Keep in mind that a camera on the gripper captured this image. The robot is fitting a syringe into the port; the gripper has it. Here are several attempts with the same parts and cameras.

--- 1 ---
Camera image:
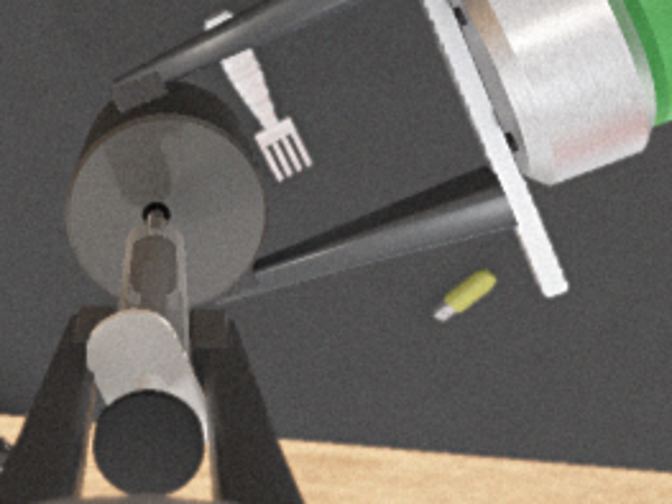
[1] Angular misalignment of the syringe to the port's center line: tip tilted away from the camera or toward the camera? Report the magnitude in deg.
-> 0°
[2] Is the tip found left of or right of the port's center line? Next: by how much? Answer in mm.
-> 0.0 mm
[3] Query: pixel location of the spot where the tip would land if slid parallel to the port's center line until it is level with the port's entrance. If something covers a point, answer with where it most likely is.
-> (156, 215)

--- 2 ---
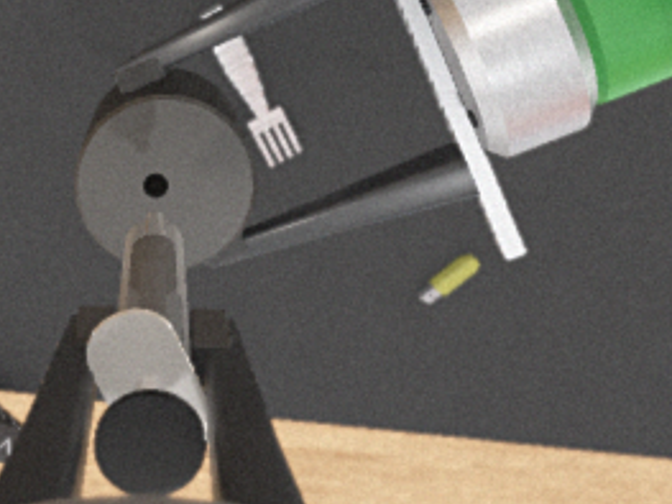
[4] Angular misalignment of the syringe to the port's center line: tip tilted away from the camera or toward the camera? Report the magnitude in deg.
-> 0°
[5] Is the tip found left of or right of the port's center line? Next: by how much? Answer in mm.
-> 0.0 mm
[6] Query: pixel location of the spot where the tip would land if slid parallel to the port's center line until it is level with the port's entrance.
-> (155, 185)

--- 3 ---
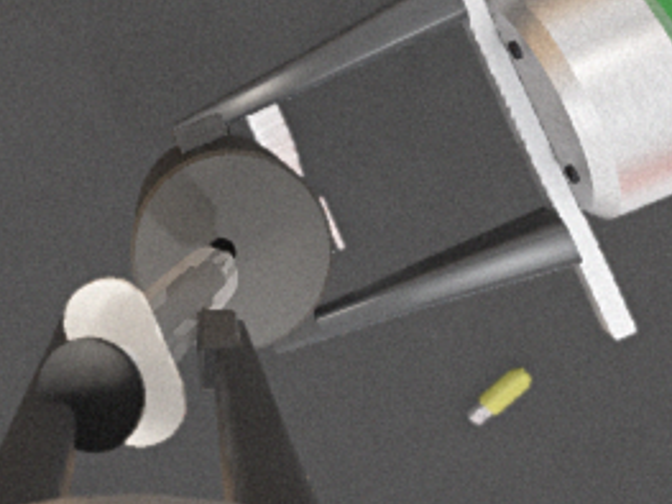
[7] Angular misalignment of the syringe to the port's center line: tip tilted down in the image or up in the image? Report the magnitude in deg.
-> 2° down
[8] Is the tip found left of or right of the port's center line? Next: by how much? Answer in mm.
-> 0.8 mm right
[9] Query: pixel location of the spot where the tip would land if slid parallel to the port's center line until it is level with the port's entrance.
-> (224, 256)

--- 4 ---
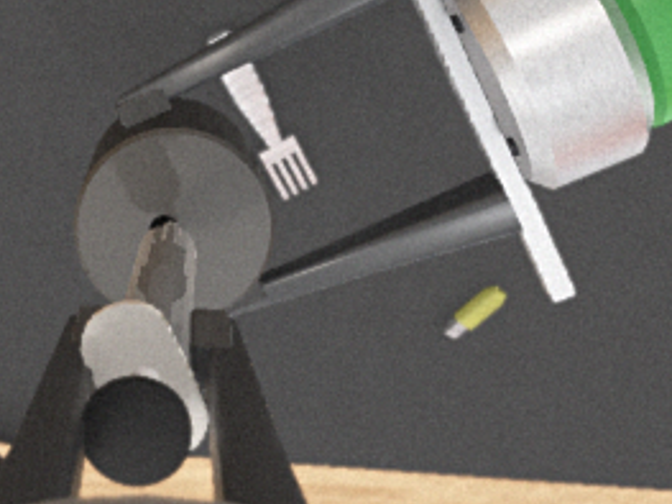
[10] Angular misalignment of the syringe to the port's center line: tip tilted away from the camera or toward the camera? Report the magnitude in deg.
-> 1° away
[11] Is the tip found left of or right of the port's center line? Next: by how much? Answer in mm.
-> 2.1 mm right
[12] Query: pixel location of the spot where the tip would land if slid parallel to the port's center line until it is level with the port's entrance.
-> (171, 224)

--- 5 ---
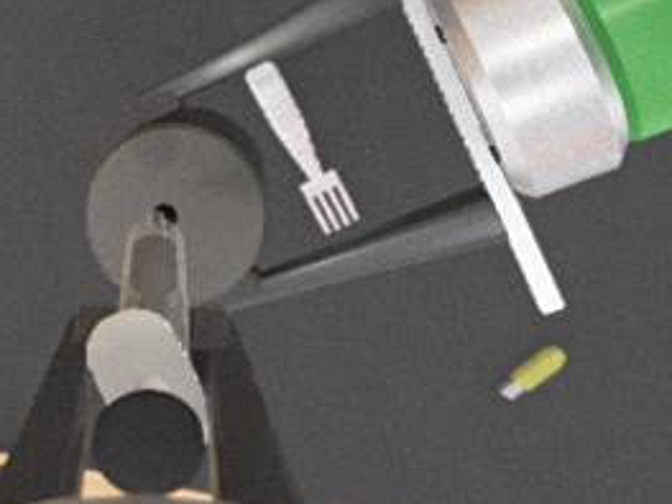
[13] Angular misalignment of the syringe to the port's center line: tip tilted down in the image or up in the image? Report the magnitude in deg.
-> 7° up
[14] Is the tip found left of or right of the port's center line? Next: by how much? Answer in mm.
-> 0.6 mm right
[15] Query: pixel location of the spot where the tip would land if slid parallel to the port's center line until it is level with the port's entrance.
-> (166, 199)

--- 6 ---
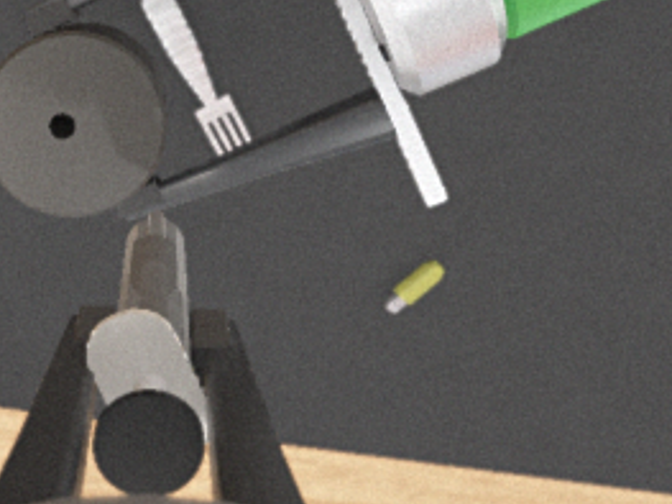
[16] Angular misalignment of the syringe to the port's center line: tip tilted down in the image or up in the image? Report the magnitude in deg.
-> 3° up
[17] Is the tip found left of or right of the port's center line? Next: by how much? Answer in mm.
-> 25.9 mm right
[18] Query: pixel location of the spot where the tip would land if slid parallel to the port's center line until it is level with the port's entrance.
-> (156, 196)

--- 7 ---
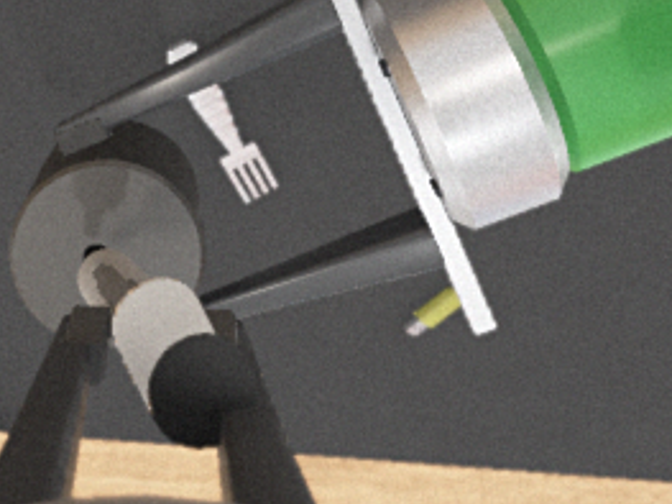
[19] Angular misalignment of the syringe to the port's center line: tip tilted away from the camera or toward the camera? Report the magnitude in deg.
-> 14° away
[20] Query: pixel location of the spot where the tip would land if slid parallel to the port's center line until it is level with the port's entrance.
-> (96, 246)

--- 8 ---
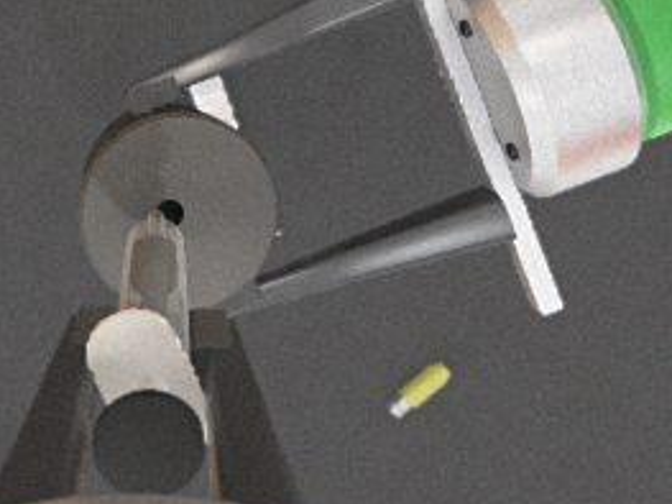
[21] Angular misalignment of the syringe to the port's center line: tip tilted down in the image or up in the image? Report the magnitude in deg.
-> 9° up
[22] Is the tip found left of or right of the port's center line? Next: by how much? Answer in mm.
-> 3.7 mm left
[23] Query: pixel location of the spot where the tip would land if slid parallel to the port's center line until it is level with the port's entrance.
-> (155, 216)
